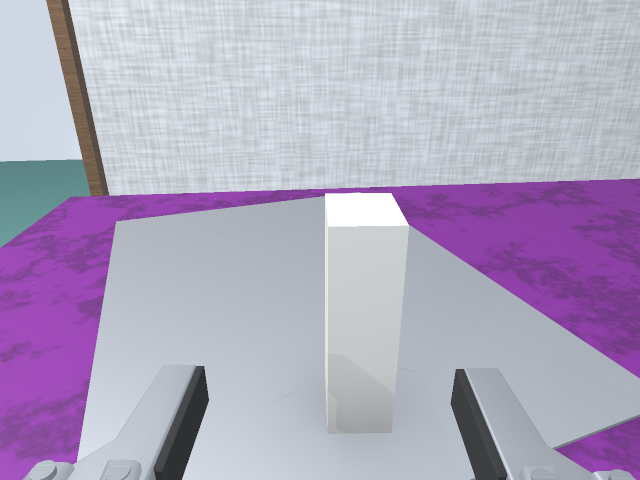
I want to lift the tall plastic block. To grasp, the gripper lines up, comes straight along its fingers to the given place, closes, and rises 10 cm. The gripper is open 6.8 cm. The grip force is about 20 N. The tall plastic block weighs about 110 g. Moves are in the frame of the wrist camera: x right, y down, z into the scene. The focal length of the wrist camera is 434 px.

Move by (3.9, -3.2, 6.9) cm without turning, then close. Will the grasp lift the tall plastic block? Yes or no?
No

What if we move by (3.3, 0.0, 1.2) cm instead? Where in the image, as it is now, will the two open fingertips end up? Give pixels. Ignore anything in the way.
(323, 370) and (548, 372)
